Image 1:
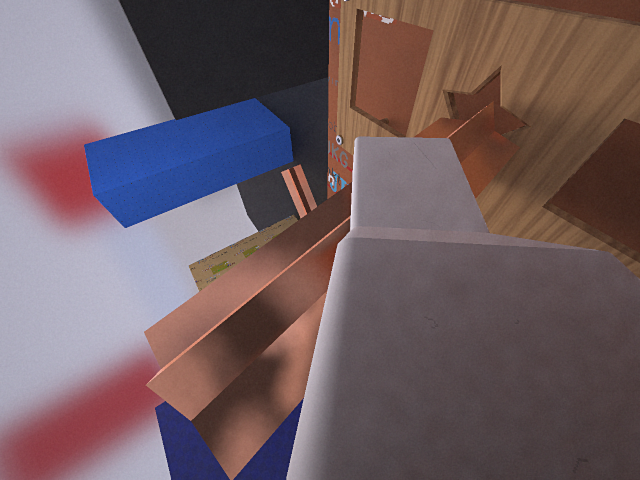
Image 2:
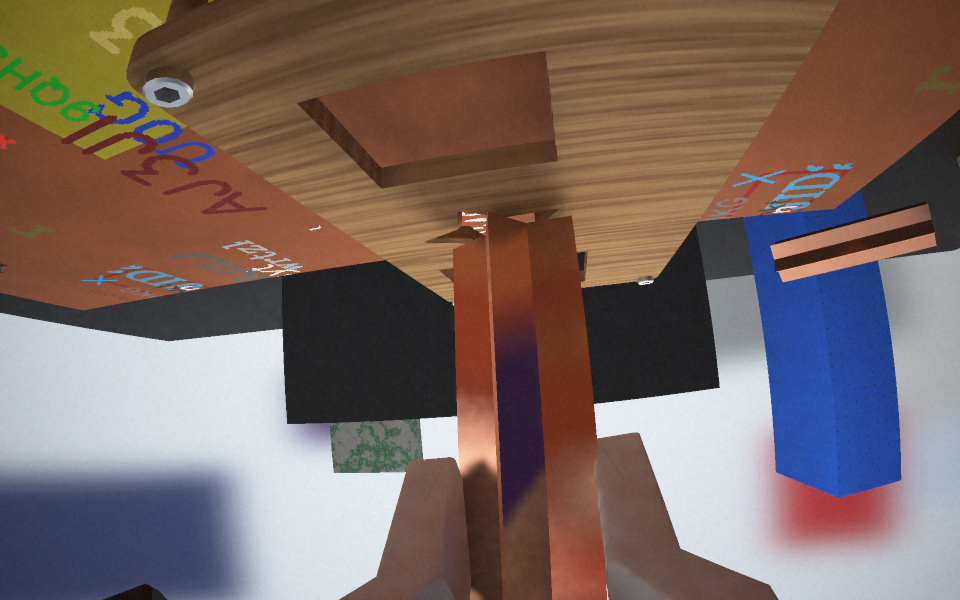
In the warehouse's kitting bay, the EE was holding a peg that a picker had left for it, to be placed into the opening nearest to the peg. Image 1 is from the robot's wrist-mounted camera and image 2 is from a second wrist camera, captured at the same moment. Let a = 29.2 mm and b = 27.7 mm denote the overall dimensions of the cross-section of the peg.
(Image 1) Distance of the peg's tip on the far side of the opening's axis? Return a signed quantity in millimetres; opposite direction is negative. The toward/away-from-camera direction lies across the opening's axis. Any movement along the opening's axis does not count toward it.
1.2
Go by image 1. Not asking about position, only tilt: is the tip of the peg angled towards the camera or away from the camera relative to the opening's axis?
Away
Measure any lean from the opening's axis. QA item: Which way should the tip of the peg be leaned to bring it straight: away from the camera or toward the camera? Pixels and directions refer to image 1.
The tip should be leaned 8° toward the camera.
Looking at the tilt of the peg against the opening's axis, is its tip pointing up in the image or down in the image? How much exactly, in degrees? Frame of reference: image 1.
Up, 9°
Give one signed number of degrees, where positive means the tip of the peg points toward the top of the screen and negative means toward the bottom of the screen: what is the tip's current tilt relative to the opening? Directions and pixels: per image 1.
9
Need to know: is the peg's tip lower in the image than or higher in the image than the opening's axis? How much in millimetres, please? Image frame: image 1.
Lower, 6.6 mm
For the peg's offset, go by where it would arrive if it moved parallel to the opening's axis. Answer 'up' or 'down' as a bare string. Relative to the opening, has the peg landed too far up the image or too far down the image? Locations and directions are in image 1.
down
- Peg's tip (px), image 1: (471, 143)
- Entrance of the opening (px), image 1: (475, 121)
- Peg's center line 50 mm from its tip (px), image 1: (396, 211)
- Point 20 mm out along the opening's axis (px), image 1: (439, 138)
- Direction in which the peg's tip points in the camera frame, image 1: [0.70, -0.56, 0.45]
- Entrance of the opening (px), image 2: (497, 232)
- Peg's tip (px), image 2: (518, 241)
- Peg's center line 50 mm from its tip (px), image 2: (534, 467)
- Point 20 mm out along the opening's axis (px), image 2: (505, 314)
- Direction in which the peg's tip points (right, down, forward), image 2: [-0.04, -0.93, 0.37]
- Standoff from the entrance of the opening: 4.3 mm
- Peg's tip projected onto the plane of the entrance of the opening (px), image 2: (516, 223)
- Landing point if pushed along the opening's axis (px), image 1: (478, 139)
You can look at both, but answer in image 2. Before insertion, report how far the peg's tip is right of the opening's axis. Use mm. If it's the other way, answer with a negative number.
4.7
